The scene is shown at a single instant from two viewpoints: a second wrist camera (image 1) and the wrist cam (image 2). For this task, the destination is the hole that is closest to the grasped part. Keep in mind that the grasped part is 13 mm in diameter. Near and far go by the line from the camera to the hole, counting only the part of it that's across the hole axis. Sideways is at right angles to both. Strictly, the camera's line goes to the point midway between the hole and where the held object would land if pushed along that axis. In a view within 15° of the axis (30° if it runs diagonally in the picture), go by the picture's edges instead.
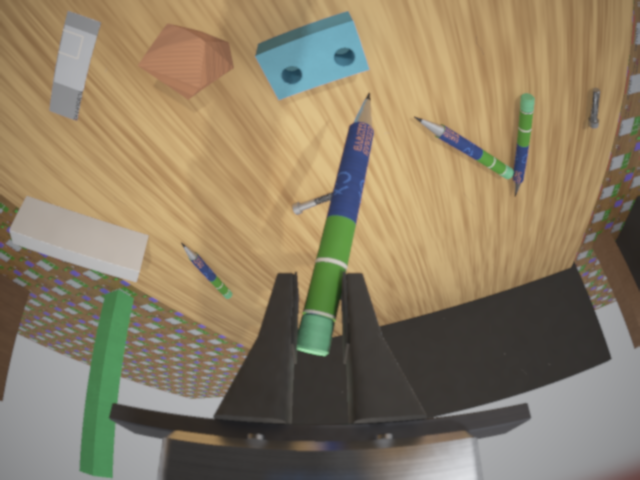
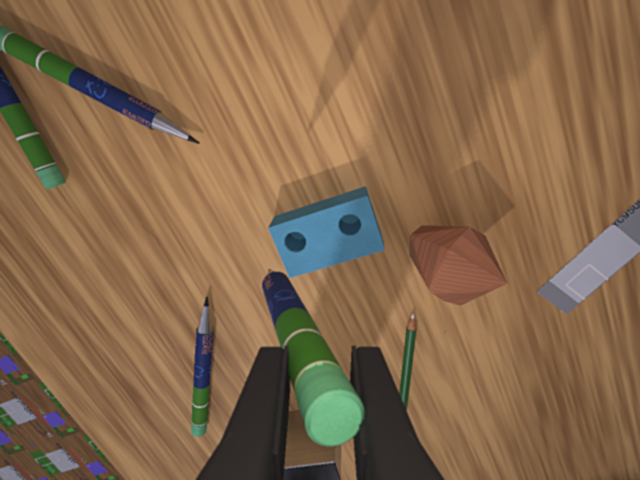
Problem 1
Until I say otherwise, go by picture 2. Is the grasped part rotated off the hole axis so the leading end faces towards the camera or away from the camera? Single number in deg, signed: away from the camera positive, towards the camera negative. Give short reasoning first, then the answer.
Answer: Leading end at (269, 270)
50 mm back along its center line: (282, 298)
If it were straight, that would be at (247, 323)
The difference has a component of 30.8 px towards the camera
At about 2.06 px/mm, that's 30.8 / 2.06 = 15.0 mm
Its back end leans asin(15.0 / 50) = 17° that way, so its leading end points away from the camera
So: +17
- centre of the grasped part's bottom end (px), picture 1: (369, 93)
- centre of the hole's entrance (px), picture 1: (344, 57)
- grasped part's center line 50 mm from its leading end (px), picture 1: (353, 164)
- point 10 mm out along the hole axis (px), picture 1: (346, 63)
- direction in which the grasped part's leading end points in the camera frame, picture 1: [0.22, -0.89, 0.39]
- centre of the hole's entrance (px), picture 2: (295, 242)
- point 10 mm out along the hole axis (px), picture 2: (293, 248)
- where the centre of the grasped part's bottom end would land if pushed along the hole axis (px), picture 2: (282, 238)
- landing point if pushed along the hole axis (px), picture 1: (356, 60)

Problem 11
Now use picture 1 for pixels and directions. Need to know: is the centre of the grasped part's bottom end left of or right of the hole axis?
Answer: right

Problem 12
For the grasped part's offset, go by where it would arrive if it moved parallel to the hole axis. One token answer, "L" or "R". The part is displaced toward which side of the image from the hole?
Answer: R
